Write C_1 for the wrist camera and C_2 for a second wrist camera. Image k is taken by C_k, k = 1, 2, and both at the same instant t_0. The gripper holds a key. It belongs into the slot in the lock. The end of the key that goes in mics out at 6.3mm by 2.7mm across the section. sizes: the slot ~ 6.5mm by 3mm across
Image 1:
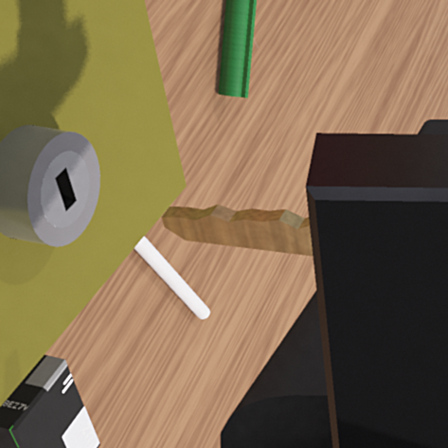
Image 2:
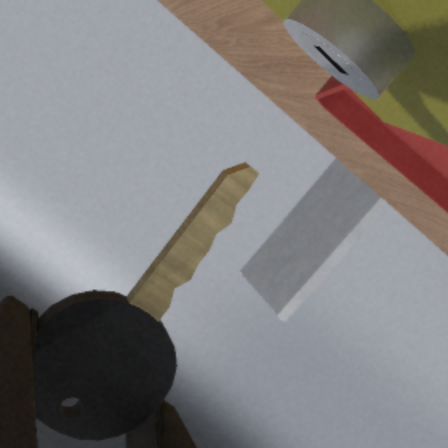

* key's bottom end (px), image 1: [166, 216]
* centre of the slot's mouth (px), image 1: [65, 189]
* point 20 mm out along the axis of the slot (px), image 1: [179, 210]
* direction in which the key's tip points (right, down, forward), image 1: [-0.97, -0.12, 0.22]
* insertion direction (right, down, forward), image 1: [-0.96, -0.17, 0.22]
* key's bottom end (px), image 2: [252, 167]
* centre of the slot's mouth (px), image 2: [330, 59]
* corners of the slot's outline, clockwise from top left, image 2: [312, 44], [320, 46], [349, 75], [340, 72]
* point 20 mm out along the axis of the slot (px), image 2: [242, 168]
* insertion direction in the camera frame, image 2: [0.61, -0.74, -0.27]
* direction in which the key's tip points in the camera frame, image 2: [0.58, -0.75, -0.32]
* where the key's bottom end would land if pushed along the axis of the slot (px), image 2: [338, 62]
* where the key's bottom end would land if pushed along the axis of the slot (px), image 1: [57, 196]
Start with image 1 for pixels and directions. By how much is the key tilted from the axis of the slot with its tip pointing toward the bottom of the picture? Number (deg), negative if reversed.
3
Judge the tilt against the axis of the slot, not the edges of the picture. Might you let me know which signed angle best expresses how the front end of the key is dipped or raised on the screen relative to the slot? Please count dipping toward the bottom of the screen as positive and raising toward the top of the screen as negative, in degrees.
+3°
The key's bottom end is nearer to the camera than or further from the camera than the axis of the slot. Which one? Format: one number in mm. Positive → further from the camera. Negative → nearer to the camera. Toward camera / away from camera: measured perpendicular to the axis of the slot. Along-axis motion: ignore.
-1.8
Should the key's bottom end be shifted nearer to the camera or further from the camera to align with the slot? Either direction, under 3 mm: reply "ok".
ok
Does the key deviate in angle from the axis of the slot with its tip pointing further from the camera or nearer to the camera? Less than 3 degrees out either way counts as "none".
none
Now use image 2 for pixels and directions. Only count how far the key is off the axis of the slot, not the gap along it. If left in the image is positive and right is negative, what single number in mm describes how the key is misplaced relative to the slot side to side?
-1.1 mm
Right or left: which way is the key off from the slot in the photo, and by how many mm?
Right, 1.1 mm
